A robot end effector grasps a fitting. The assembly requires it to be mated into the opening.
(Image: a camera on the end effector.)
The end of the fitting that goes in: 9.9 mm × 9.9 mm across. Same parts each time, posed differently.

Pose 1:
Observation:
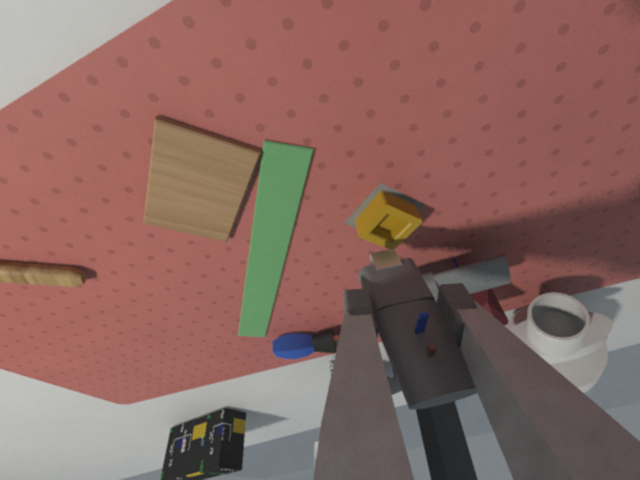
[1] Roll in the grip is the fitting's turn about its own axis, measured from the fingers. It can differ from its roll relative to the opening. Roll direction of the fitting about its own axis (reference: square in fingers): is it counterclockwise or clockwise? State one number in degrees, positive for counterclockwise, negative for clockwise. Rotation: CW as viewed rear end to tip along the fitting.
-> 0

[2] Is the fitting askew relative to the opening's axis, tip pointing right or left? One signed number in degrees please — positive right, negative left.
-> -7

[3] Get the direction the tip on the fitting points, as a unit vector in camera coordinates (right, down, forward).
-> [-0.21, -0.67, 0.71]

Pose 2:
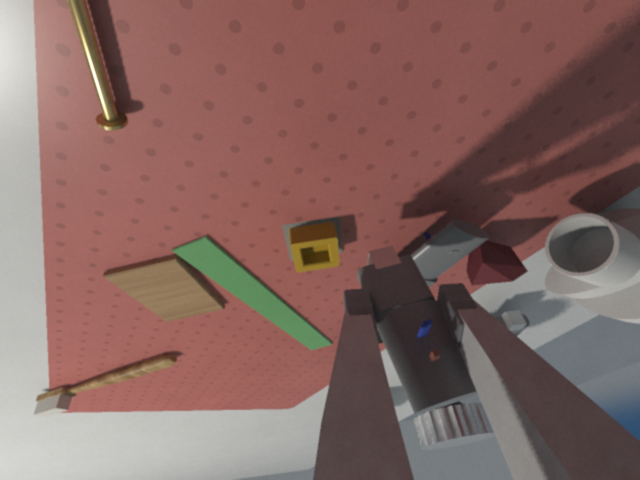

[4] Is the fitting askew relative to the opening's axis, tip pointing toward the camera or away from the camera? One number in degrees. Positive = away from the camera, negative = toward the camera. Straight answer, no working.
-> -4

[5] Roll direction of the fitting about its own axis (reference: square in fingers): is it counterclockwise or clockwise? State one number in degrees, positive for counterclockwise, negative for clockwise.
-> 0

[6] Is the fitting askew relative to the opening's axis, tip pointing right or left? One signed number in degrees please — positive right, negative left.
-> -8

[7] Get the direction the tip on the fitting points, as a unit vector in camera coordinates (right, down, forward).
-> [-0.28, -0.74, 0.61]

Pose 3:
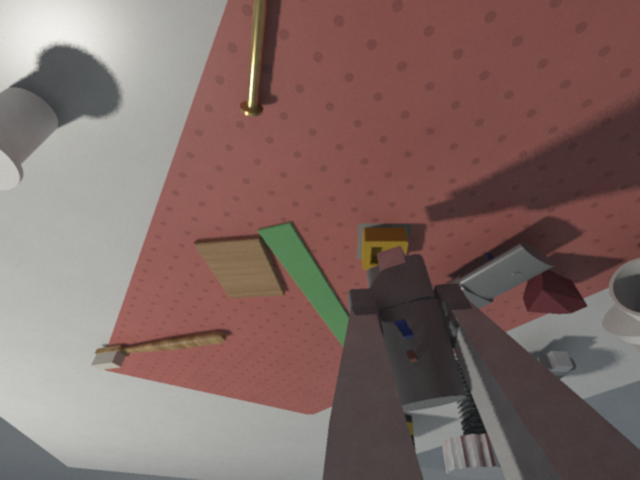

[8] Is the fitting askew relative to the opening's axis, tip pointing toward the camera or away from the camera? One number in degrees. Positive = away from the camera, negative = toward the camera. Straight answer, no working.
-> -3

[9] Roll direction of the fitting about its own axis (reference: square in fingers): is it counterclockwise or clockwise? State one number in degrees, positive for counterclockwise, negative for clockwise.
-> 24

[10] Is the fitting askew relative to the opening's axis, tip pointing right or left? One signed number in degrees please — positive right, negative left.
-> -5

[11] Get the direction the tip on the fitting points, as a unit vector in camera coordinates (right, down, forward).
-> [-0.04, -0.72, 0.69]

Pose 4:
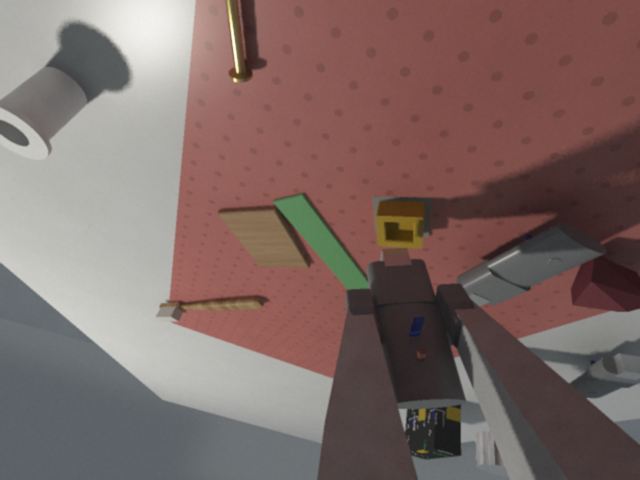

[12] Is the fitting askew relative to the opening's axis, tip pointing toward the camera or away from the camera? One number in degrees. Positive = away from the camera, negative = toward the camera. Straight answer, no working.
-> 3

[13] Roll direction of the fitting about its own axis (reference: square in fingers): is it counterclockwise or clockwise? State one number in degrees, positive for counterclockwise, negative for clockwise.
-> 0

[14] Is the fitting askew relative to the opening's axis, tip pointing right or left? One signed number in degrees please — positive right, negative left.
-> -16

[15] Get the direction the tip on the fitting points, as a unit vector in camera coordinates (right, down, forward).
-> [-0.04, -0.72, 0.69]

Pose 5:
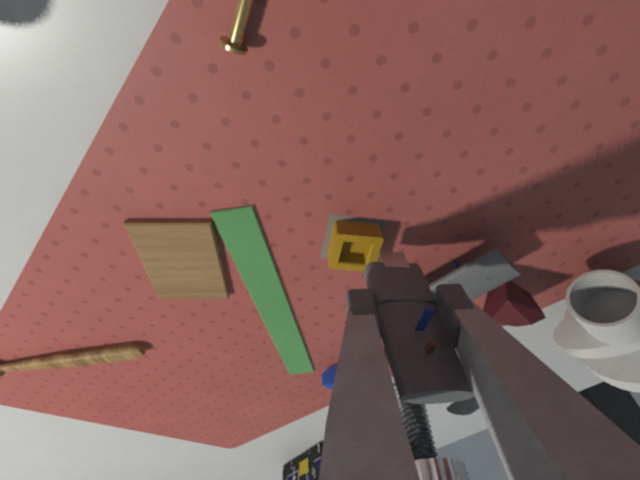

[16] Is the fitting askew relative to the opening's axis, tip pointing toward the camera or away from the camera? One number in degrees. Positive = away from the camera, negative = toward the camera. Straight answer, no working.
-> 0

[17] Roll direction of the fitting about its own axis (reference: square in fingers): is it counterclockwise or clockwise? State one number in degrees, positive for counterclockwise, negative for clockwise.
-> -11

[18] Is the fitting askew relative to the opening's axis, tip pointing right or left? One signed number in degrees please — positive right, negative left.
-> -3

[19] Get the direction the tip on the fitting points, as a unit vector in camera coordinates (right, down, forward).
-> [-0.11, -0.63, 0.77]

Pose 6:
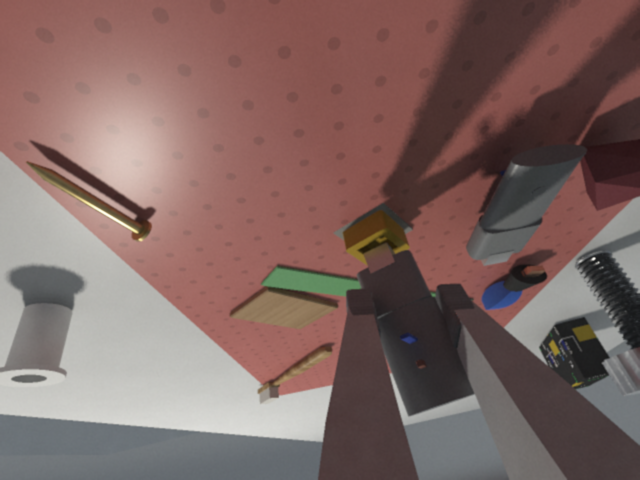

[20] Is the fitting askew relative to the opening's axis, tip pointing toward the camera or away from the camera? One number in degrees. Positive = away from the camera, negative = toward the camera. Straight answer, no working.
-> -6

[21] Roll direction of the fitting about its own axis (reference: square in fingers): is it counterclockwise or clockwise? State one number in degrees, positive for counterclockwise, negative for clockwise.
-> 27

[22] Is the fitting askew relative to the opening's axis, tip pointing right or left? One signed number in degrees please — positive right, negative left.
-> -6

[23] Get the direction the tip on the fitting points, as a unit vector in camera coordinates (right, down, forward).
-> [-0.26, -0.81, 0.53]

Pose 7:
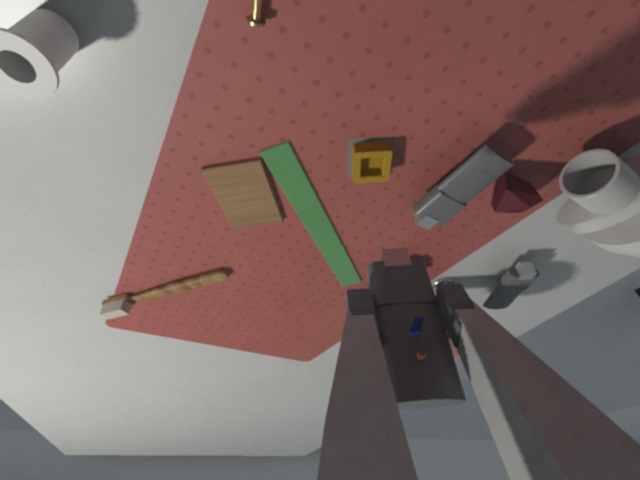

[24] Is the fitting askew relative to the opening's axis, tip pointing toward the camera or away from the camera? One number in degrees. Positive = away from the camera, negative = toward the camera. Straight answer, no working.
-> 0

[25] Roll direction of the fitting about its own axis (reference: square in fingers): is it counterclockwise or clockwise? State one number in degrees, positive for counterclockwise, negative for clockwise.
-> 0

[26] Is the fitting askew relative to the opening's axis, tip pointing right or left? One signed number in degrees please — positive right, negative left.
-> 0

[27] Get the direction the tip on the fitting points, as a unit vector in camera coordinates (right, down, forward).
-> [-0.04, -0.72, 0.69]

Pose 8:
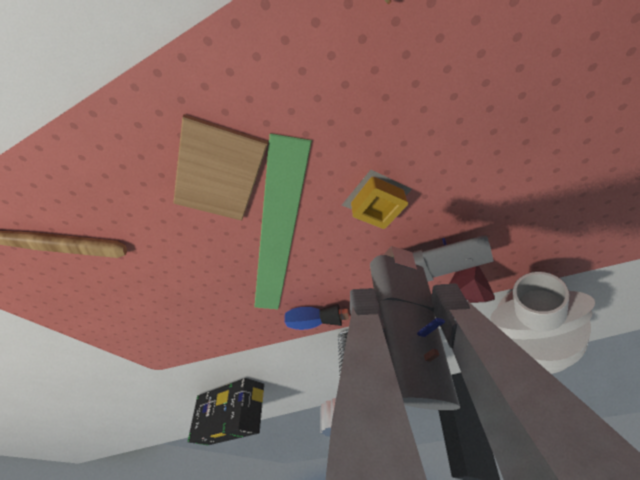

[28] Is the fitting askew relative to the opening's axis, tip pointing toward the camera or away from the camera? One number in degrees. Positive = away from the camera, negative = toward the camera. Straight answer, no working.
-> 0

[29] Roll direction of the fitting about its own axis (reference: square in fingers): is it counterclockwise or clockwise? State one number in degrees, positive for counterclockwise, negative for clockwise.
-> -28

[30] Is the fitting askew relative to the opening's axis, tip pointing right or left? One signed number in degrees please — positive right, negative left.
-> 0

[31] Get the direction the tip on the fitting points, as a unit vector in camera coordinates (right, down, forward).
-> [-0.04, -0.72, 0.69]
